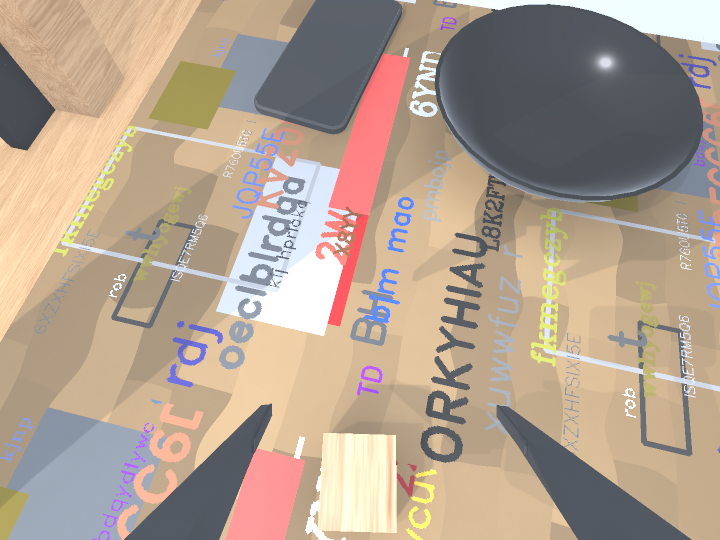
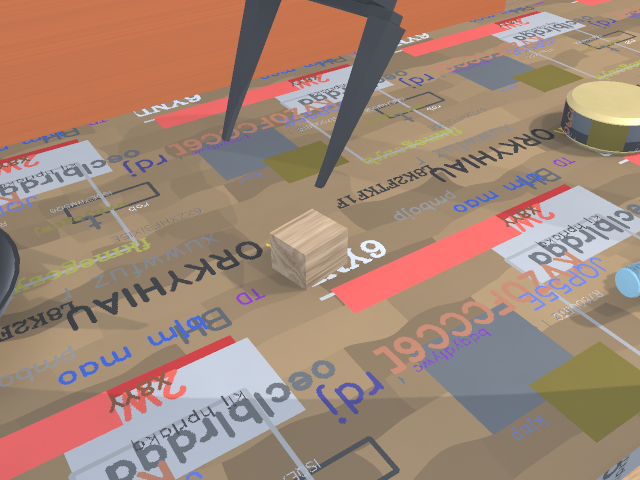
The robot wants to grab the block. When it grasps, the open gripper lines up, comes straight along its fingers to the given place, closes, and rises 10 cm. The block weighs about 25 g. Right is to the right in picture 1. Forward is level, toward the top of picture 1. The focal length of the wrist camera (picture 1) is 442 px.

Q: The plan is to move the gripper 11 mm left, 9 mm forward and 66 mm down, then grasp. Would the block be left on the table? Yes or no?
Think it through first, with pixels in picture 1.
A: Open fingertips: (274, 407) and (433, 408)
Their height above the table: 24 mm
Way in: clear.
Between the pads: nothing. They close 5 mm to the side of it.
Answer: Yes

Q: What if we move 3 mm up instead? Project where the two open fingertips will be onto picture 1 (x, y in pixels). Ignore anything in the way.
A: (270, 408) and (499, 409)

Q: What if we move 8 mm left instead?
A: (249, 409) and (473, 410)

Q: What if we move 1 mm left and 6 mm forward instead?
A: (272, 391) and (492, 392)

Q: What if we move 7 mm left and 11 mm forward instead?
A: (254, 377) and (472, 378)

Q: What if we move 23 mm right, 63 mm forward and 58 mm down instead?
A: (344, 300) and (493, 301)

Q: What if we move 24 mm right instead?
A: (340, 409) and (564, 410)

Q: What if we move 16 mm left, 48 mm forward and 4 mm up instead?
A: (241, 280) and (444, 281)
